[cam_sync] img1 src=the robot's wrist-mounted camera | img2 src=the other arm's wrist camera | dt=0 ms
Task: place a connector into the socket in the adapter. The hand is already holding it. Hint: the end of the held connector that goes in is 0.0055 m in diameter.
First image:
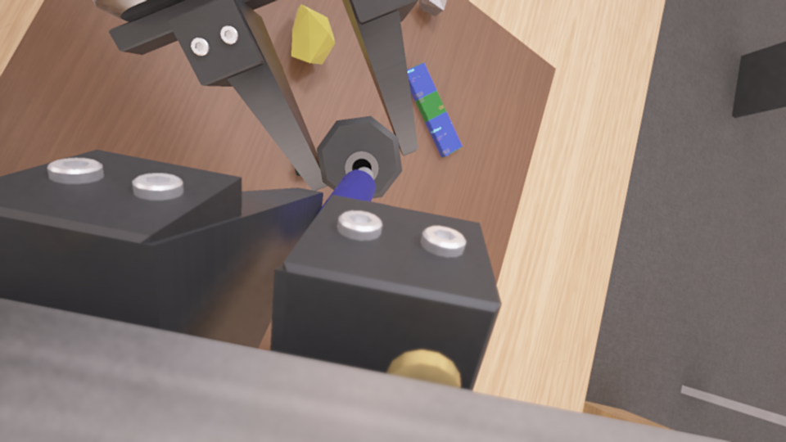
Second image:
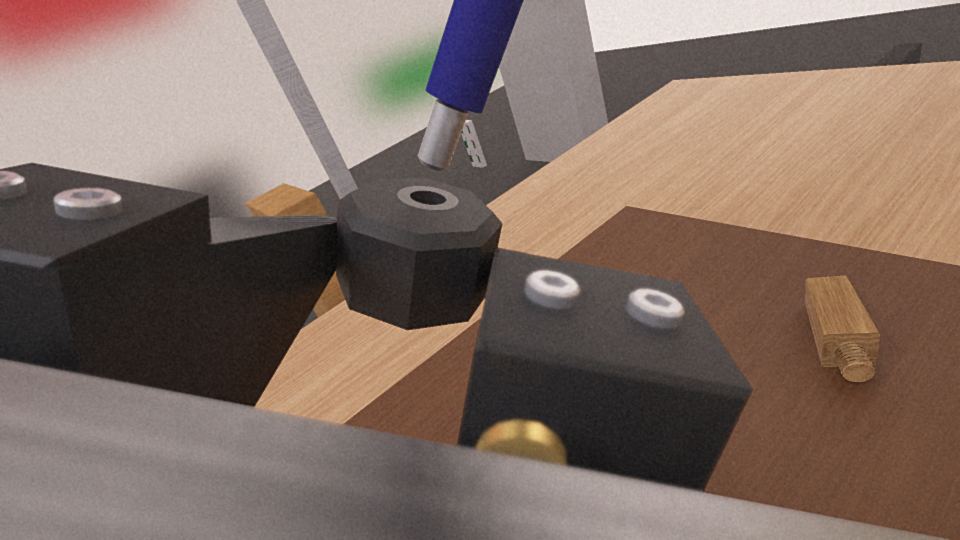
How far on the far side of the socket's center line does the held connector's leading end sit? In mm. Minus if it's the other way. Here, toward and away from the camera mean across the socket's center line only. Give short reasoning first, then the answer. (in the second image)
Leading end at (431, 165), socket at (428, 197)
Gap along the axis ≈ 5.0 mm
Pushed straight in, it lands at (428, 193)
Its miss has a component of 4.1 px away from the camera
Scale that way ≈ 2.17 px/mm
Offset = 4.1 / 2.17 = 1.9 mm
Answer: 1.9

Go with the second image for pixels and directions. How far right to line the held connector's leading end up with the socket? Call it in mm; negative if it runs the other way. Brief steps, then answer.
Leading end at (431, 165), socket at (428, 197)
Gap along the axis ≈ 5.0 mm
Pushed straight in, it lands at (428, 193)
Its miss has a component of 0.1 px right
Scale that way ≈ 5.89 px/mm
Offset = 0.1 / 5.89 = 0.0 mm
Answer: 0.0

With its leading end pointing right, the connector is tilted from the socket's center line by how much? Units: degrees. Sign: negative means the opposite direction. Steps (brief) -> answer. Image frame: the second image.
Leading end at (431, 165)
20 mm back along its center line: (474, 42)
If it were straight, that would be at (446, 35)
The difference has a component of 28.2 px right
At about 6.74 px/mm, that's 28.2 / 6.74 = 4.2 mm
Its rear end leans asin(4.2 / 20) = 12° that way, so its leading end points left
Answer: -12

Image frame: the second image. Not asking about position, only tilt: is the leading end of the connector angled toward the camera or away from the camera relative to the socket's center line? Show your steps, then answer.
If it were straight, the connector would be seen about 72° from end-on
It's seen about 76° from end-on
Its rear end leans 76 - 72 = 4° away from the camera, so its leading end points toward the camera
Answer: Toward
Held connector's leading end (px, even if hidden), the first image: (364, 175)
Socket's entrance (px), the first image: (361, 168)
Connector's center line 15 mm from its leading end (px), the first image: (355, 191)
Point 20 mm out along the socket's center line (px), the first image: (360, 176)
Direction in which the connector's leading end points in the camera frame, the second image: [-0.36, 0.84, 0.40]
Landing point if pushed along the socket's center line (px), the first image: (365, 173)

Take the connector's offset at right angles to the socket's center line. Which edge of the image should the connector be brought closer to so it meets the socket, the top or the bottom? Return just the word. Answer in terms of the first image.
top

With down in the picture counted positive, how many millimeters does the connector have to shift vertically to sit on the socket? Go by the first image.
-1.6 mm

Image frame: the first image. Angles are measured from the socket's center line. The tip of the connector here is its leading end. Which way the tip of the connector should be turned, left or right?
It should be turned to the left.

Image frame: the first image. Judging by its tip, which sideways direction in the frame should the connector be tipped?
Left
